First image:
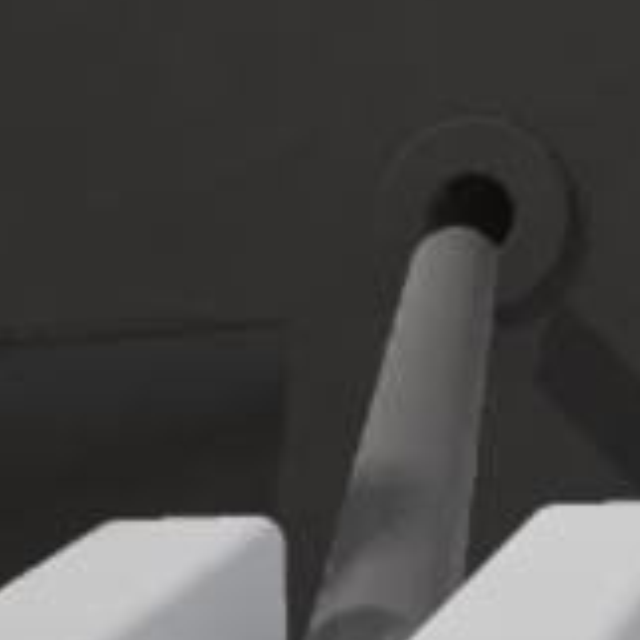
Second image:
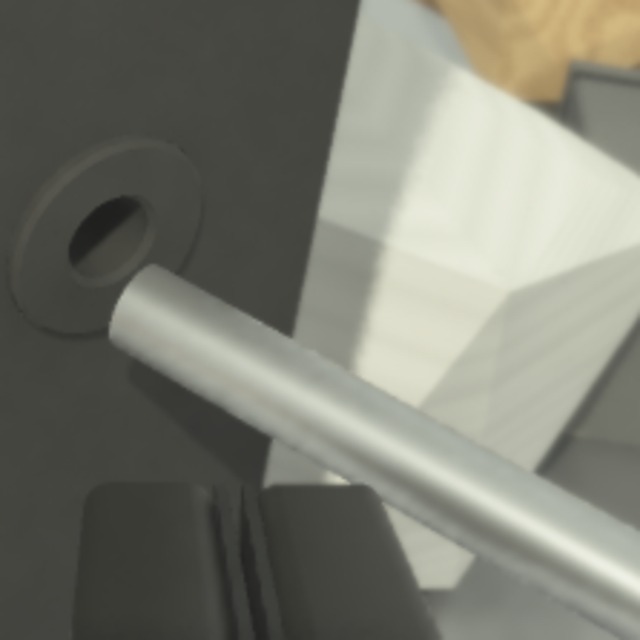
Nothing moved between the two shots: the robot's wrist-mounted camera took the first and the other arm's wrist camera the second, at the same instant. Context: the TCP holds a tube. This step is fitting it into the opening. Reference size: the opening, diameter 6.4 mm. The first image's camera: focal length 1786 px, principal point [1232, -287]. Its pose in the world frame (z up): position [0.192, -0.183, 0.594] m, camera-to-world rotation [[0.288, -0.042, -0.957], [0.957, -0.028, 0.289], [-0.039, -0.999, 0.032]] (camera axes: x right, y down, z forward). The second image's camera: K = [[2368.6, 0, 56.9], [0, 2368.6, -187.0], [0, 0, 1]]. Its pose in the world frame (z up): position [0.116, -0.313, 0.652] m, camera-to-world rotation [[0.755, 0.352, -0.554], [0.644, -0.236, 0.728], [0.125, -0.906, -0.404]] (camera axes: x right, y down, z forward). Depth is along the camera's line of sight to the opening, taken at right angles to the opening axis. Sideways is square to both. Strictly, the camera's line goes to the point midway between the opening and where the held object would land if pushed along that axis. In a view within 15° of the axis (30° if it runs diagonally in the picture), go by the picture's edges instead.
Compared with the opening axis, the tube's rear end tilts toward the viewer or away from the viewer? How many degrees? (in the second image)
16° away
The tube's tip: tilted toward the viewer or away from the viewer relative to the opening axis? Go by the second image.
Toward
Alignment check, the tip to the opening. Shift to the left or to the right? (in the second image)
Right
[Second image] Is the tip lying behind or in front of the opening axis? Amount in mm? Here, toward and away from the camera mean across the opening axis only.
2.2 mm behind
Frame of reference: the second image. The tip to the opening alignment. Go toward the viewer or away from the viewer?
Toward
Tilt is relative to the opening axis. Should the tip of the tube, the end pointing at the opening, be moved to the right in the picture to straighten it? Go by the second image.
Yes
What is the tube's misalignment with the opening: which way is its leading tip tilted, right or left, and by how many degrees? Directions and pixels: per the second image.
Left, 15 degrees
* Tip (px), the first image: [454, 267]
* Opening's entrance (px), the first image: [472, 217]
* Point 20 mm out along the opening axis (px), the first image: [341, 292]
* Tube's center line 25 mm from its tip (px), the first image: [433, 375]
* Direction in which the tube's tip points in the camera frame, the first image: [-0.35, 0.02, 0.93]
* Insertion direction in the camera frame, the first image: [0.01, 0.03, 1.00]
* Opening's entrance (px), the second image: [112, 241]
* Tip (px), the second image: [136, 305]
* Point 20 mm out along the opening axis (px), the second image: [290, 417]
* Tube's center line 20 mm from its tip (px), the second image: [394, 451]
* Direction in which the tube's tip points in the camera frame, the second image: [-0.79, -0.36, 0.49]
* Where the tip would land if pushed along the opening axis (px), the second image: [107, 276]
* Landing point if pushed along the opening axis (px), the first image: [474, 255]
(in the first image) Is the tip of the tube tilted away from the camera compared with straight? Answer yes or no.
yes
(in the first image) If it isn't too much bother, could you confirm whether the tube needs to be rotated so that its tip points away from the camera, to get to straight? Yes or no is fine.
No
